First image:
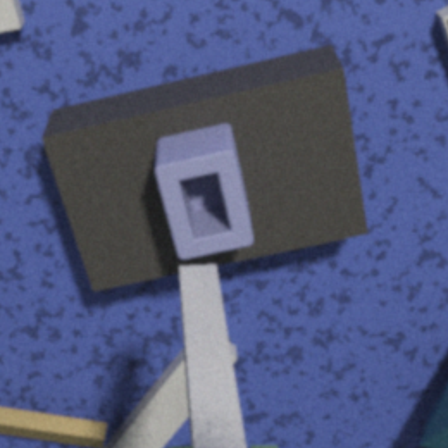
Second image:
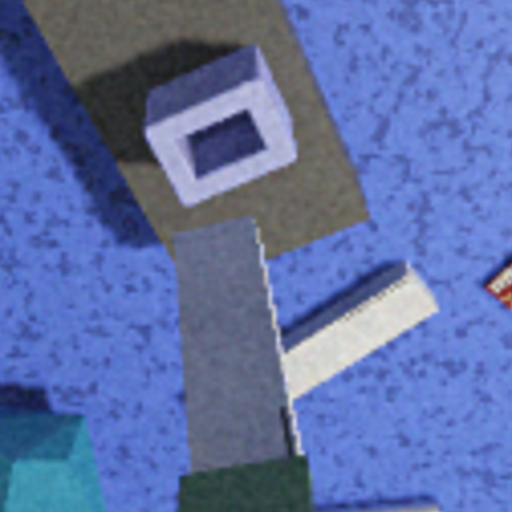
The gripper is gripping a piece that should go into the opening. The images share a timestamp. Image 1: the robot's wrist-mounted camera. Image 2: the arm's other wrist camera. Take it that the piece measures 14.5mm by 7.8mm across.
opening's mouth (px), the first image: (205, 207)
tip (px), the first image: (198, 295)
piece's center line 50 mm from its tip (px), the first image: (214, 430)
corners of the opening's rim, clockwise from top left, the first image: (178, 182), (217, 173), (231, 232), (193, 240)
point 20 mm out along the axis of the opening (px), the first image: (206, 242)
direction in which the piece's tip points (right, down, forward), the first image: [-0.05, -0.48, 0.87]
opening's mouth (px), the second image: (220, 145)
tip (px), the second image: (218, 242)
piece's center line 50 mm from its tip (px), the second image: (243, 431)
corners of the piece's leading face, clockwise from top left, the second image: (172, 234), (253, 214), (262, 251), (184, 269)
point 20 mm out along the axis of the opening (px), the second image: (222, 188)
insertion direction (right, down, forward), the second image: [-0.02, -0.56, 0.83]
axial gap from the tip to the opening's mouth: 44.6 mm
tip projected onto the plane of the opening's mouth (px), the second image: (215, 136)
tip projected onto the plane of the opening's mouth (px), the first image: (196, 209)

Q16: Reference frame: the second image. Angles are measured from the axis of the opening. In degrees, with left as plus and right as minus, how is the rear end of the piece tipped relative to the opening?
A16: -3.3°

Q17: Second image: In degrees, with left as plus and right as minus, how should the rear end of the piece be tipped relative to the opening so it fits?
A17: +3.3°

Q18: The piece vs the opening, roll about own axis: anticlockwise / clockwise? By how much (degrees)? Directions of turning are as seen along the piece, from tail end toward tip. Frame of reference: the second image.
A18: clockwise, 11.5 deg

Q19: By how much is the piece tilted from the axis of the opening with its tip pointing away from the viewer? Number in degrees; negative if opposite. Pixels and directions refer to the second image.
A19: -1.8

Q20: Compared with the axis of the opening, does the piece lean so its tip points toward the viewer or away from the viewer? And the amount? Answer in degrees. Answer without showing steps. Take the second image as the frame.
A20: toward, 1.8 deg

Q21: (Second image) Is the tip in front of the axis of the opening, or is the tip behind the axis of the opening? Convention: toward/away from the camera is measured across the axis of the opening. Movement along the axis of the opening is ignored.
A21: in front

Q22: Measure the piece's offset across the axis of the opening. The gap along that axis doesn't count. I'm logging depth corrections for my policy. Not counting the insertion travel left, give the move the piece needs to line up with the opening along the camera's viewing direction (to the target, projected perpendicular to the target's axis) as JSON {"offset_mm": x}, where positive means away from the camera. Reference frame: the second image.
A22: {"offset_mm": 2.1}
